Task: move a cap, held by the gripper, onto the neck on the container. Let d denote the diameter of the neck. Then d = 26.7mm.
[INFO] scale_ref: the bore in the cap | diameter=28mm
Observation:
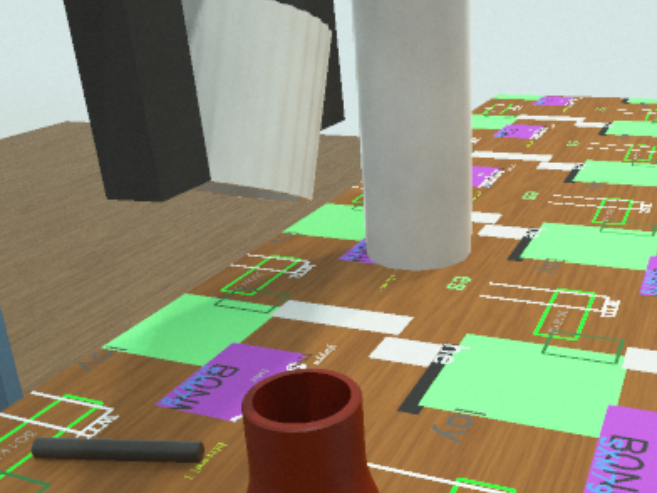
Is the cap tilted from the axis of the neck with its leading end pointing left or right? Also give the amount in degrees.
Left, 13°
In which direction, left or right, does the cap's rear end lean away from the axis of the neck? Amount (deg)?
Right, 13°
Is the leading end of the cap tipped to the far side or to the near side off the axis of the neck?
Near side
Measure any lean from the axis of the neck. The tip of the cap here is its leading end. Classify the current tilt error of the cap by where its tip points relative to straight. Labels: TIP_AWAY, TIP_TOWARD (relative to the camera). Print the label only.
TIP_TOWARD
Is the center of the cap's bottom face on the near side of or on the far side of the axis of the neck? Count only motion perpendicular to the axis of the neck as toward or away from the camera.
Near side
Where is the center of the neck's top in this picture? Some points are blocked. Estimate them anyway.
(301, 396)
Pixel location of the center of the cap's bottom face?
(228, 190)
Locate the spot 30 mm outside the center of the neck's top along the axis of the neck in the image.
(290, 270)
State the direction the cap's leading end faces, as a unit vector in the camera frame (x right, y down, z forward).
[-0.12, 0.99, 0.03]
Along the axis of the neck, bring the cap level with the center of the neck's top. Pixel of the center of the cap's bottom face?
(255, 411)
